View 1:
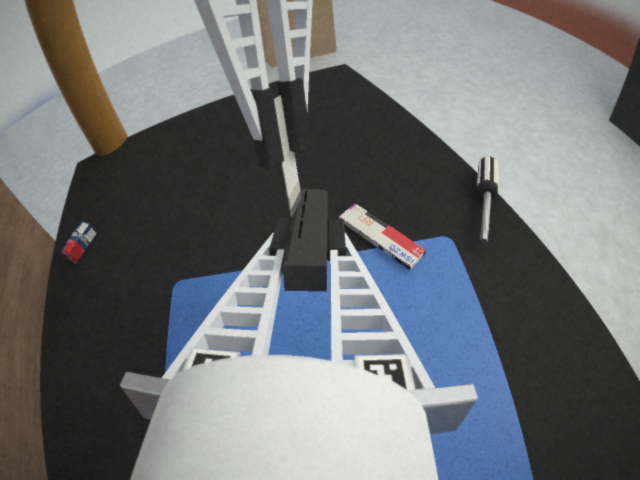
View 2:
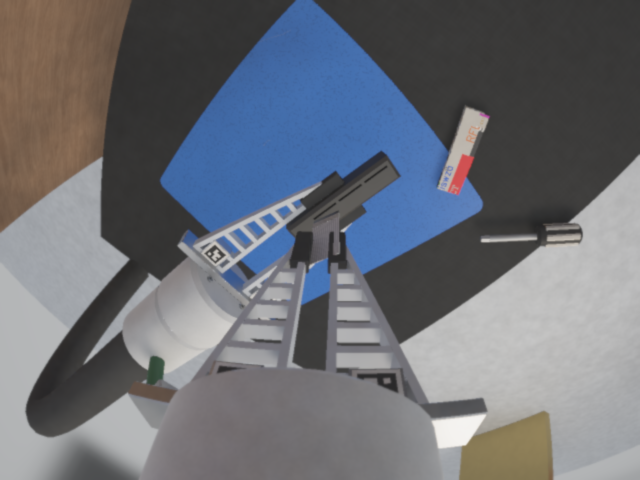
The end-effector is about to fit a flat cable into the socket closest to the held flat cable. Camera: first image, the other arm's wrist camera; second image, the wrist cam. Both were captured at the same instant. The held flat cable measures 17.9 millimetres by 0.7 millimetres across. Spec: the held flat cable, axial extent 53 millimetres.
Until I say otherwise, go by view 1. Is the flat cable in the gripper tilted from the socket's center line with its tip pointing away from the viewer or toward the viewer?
Away
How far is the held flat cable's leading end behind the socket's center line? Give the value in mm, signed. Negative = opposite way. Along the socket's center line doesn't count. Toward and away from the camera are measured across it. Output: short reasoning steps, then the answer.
View 1: tip at (296, 206), socket at (300, 228)
View 2: tip at (326, 216), socket at (324, 211)
Let g be the gap along the axis, d the offset away from view 1's camera, and s the offset to the right in view 1
s ≈ -1.5 mm
In view 1 it looks 10.6 mm out along the axis: 0.88 g + 0.47 d = 10.6
In view 2 it looks 0.0 mm across the axis (right is positive): 0.9 d + 0.44 s = 0.0
Solving: g = 11.7 mm, d = 0.7 mm
Final answer: 0.7
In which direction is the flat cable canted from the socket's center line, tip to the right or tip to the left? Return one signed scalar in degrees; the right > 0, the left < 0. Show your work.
Tip at (296, 206)
50 mm back along its center line: (279, 103)
If it were straight, that would be at (293, 100)
The difference has a component of 13.7 px to the left
At about 2.39 px/mm, that's 13.7 / 2.39 = 5.7 mm
Its rear end leans asin(5.7 / 50) = 7° that way, so its tip points to the right
Final answer: 7
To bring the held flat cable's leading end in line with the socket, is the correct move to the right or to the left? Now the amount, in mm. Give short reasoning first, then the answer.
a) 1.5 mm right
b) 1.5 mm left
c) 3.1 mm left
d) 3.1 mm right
Tip at (296, 206), socket at (300, 228)
Gap along the axis ≈ 11.6 mm
Pushed straight in, it lands at (297, 227)
Its miss has a component of 3.1 px to the left
Scale that way ≈ 2.02 px/mm
Offset = 3.1 / 2.02 = 1.5 mm
Final answer: a
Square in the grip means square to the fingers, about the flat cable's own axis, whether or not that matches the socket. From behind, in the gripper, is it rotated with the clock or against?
against
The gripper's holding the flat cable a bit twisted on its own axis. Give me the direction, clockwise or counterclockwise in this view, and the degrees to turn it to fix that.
Clockwise, 27°
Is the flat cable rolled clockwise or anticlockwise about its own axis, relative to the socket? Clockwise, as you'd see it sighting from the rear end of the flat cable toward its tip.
Clockwise
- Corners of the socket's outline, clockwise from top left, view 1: (300, 220), (302, 220), (300, 237), (297, 237)
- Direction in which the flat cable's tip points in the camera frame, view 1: [0.11, 0.79, 0.60]
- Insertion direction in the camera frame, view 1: [0.00, 0.87, 0.50]
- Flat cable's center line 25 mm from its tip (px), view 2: (324, 234)
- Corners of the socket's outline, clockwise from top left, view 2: (313, 218), (335, 202), (336, 203), (314, 219)
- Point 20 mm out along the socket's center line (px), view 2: (328, 224)
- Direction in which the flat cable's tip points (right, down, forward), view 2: [0.05, -0.47, 0.88]
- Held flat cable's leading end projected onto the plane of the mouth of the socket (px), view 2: (324, 209)
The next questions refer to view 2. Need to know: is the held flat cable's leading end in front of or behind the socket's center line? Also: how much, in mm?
1.7 mm in front
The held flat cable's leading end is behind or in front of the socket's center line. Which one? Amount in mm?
1.7 mm in front
